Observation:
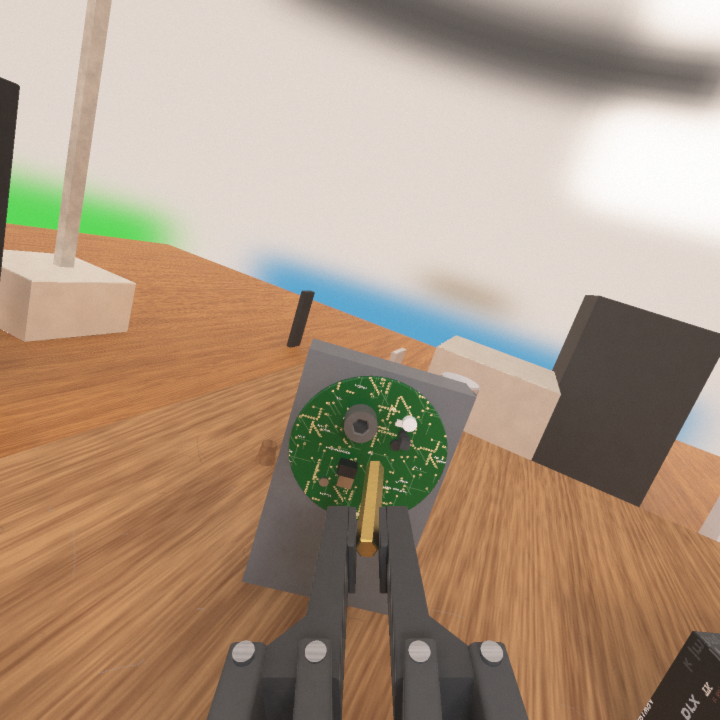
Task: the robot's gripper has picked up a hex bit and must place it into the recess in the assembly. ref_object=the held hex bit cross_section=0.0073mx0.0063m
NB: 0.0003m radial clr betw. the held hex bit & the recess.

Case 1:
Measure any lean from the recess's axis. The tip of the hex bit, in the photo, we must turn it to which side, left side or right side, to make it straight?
left

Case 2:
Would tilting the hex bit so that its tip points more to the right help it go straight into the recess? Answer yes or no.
no

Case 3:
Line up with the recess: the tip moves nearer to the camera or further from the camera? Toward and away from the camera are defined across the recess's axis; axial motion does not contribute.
Nearer

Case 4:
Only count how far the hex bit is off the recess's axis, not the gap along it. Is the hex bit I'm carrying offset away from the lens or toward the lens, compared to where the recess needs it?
It's offset away from the lens.

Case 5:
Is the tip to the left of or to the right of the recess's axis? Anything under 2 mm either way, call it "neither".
Right

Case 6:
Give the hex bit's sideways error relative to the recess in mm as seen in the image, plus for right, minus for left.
+5.1 mm

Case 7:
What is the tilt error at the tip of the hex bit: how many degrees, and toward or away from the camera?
2° toward the camera

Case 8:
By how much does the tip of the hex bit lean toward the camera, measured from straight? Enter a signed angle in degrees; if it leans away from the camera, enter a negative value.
2°

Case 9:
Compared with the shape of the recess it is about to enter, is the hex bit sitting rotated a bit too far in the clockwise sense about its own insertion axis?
No

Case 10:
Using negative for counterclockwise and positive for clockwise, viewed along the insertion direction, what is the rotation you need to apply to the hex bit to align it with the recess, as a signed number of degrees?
+18°
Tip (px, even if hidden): x=375, y=467
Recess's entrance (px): x=360, y=427
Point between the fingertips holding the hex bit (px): x=367, y=529
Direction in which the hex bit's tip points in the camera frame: [0.07, -0.30, 0.95]
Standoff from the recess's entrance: 35.3 mm
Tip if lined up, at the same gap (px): x=362, y=465
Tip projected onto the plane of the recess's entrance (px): x=371, y=429
